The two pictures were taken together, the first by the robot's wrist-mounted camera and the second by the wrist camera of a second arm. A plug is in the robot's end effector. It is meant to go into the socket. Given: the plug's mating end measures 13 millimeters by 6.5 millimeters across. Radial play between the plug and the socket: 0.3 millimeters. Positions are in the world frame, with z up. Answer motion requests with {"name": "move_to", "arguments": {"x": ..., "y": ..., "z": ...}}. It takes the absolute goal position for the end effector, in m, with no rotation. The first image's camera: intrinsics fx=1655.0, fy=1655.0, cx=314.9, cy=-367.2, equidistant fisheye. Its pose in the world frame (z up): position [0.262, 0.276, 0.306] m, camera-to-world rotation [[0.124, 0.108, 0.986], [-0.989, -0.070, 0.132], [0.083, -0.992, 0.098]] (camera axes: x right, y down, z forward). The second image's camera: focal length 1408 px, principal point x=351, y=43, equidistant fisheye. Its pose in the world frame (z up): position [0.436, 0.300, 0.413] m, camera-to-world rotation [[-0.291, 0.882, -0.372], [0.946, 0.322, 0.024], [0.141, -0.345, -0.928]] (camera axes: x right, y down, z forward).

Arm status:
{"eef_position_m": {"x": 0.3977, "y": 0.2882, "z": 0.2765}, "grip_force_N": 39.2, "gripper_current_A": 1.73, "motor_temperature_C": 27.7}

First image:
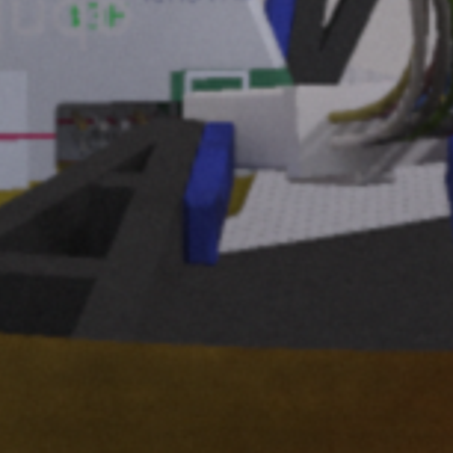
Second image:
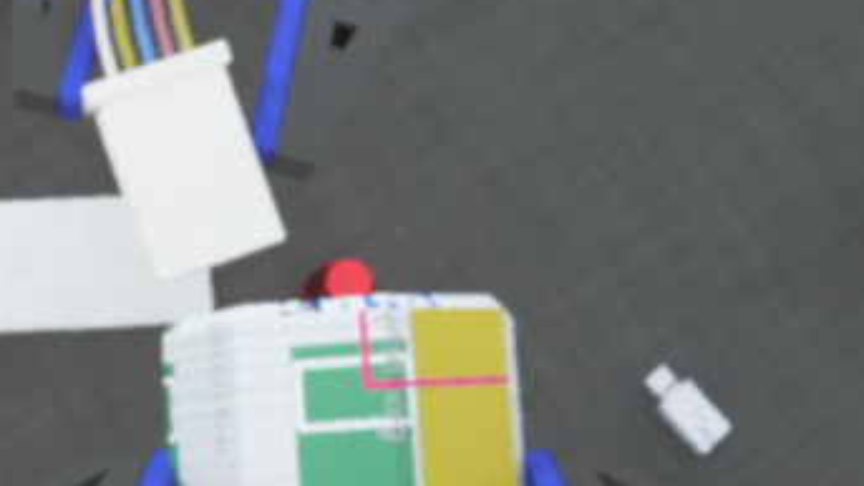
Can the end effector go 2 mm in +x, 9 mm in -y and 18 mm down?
{"name": "move_to", "arguments": {"x": 0.3997, "y": 0.2792, "z": 0.2585}}
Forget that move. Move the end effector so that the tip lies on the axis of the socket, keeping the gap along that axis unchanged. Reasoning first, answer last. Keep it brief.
Now at {"x": 0.3977, "y": 0.2882, "z": 0.2765}
Move by {"x": -0.0037, "y": 0.0090, "z": -0.0028}
x: 0.3977 - 0.0037 = 0.3940
y: 0.2882 + 0.0090 = 0.2972
z: 0.2765 - 0.0028 = 0.2737
Answer: {"name": "move_to", "arguments": {"x": 0.3940, "y": 0.2972, "z": 0.2737}}
